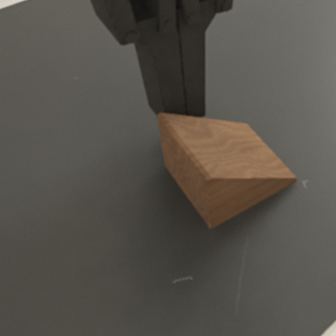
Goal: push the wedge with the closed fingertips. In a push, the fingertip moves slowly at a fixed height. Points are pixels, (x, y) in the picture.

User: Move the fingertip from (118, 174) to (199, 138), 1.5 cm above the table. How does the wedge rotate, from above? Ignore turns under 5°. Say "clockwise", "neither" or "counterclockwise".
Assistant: clockwise
